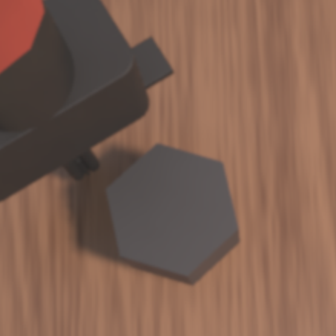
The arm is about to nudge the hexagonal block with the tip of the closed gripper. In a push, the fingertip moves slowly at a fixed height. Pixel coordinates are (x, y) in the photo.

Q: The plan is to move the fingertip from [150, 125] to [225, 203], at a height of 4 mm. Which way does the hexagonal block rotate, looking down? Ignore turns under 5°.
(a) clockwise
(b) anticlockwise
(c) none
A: a
